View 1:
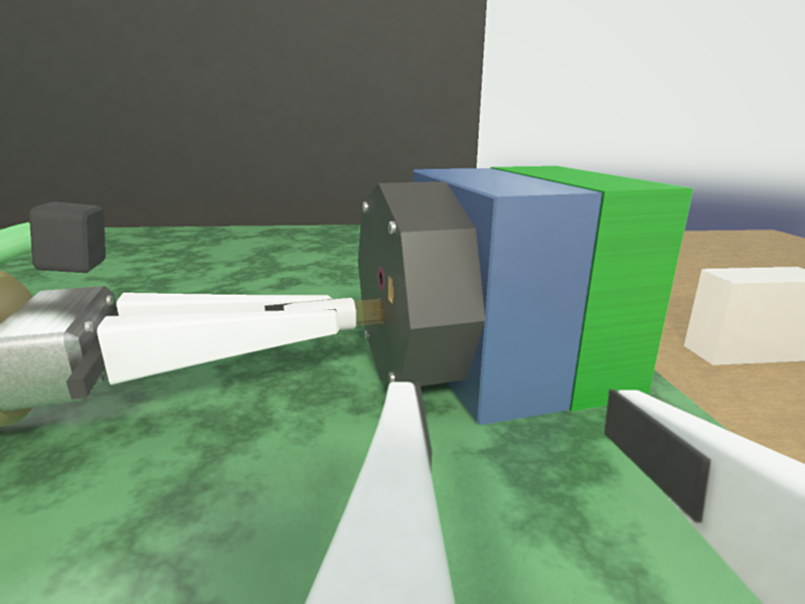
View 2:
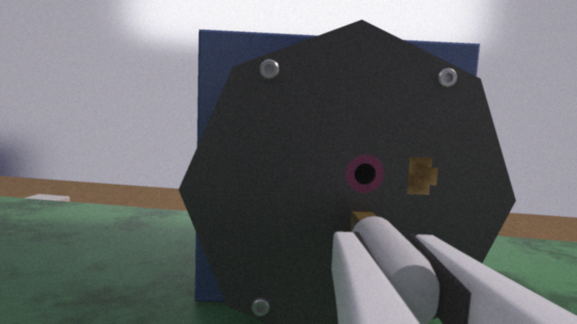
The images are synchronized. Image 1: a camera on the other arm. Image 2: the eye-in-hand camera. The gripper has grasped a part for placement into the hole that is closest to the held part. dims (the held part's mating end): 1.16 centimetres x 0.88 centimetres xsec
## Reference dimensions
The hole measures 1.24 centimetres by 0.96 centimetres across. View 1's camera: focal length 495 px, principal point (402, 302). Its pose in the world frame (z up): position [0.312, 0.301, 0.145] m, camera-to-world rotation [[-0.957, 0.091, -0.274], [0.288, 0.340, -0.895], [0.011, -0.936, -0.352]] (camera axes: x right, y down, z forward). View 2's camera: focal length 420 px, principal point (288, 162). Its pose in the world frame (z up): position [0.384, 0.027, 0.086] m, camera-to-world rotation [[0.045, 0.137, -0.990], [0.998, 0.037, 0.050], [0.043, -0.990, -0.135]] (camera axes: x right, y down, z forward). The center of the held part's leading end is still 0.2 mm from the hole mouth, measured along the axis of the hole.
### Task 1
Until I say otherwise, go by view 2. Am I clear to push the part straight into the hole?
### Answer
Yes. It's lined up and straight, so guide it straight in.
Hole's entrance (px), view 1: (381, 311)
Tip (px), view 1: (380, 310)
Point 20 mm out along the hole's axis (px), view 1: (344, 315)
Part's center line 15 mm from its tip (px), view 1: (353, 313)
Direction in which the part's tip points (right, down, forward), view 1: [0.96, -0.08, 0.27]
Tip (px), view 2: (361, 228)
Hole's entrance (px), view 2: (361, 229)
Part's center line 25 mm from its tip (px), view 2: (380, 255)
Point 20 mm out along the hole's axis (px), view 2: (376, 250)
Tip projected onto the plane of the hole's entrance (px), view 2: (361, 228)
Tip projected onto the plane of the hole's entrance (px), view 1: (381, 310)
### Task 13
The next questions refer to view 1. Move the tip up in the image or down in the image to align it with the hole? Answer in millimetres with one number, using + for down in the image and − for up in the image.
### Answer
0.3
